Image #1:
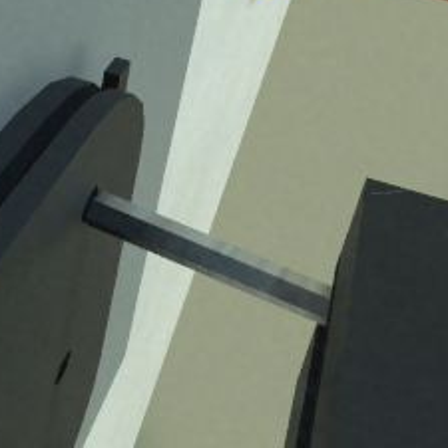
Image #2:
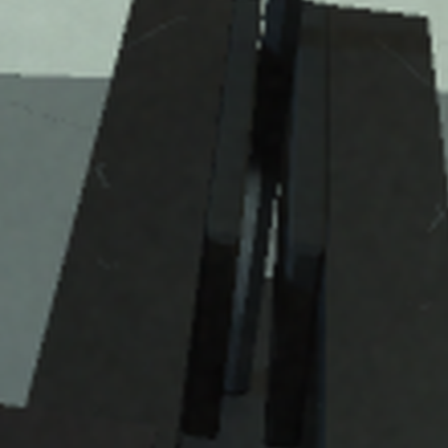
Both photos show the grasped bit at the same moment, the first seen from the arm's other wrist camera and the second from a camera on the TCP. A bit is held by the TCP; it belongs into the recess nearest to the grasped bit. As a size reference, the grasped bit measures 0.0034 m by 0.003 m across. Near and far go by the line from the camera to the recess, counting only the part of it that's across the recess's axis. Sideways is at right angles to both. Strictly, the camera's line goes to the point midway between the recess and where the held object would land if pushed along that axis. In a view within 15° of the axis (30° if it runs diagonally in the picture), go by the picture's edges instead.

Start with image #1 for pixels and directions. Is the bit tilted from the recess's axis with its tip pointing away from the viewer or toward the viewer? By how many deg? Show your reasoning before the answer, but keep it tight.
If it were straight, the bit would be seen about 78° from end-on
It's seen about 70° from end-on
Its tail end leans 78 - 70 = 8° toward the viewer, so its tip points away from the viewer
Answer: Away, 8°
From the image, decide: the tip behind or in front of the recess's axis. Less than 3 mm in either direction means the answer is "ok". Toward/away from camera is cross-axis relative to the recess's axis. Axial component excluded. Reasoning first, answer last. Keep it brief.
Image #1: tip at (93, 207), recess at (90, 204)
Image #2: tip at (233, 379), recess at (232, 382)
Let g be the gap along the axis, d the offset away from image #1's camera, and s the offset downward in image #1
s ≈ 0.2 mm
In image #1 it looks 0.4 mm out along the axis: 0.98 g + 0.21 d = 0.4
In image #2 it looks 0.1 mm across the axis (right is positive): 0.59 d + 0.81 s = 0.1
Solving: g = 0.4 mm, d = -0.1 mm
Answer: ok
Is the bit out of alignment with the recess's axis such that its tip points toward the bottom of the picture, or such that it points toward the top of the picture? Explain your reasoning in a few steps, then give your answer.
Tip at (93, 207)
20 mm back along its center line: (282, 286)
If it were straight, that would be at (292, 261)
The difference has a component of 26.7 px toward the bottom of the picture
At about 11.11 px/mm, that's 26.7 / 11.11 = 2.4 mm
Its tail end leans asin(2.4 / 20) = 7° that way, so its tip points toward the top of the picture
Answer: Up
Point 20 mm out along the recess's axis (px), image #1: (288, 258)
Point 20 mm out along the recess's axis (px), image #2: (253, 198)
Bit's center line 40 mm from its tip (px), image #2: (278, 46)
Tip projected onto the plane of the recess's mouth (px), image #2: (233, 383)
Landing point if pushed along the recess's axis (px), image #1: (89, 206)
